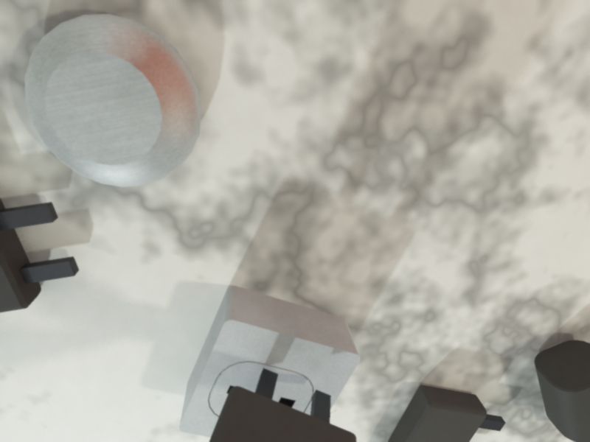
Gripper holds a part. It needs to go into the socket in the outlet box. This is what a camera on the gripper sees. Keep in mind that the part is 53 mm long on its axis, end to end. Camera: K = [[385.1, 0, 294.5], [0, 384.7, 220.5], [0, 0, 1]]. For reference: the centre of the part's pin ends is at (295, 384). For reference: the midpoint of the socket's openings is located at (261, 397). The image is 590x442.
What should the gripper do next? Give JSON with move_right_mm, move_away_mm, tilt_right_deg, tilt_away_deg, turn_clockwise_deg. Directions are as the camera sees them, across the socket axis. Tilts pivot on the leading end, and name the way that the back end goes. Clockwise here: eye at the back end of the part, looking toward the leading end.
{"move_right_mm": -13.8, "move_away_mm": 9.5, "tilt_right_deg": 13, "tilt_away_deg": 8, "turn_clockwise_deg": 2}
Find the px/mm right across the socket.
2.5
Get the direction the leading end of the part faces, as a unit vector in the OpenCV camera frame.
[0.11, -0.27, 0.96]
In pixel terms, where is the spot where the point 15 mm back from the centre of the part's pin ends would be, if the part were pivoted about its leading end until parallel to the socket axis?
(300, 417)
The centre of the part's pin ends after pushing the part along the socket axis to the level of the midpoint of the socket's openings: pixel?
(294, 375)
